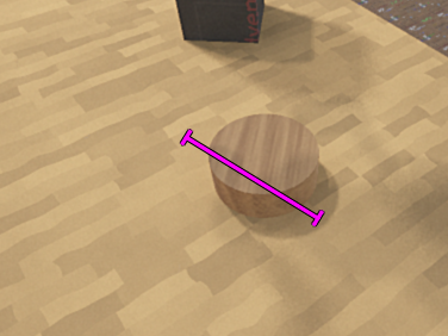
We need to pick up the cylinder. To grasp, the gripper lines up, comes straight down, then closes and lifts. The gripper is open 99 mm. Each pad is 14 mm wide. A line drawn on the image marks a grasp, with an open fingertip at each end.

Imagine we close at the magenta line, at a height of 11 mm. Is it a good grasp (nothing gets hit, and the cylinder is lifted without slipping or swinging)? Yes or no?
Yes
